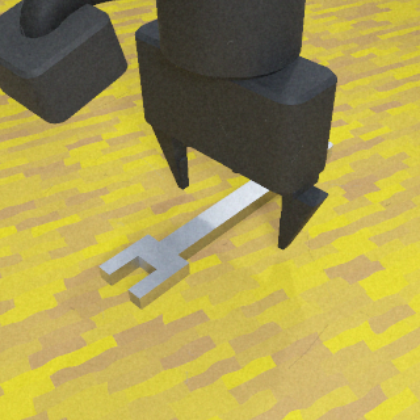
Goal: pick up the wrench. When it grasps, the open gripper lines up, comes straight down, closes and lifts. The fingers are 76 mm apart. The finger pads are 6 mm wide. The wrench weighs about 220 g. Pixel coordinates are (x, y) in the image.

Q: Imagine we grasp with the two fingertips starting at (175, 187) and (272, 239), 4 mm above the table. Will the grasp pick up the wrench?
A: Yes
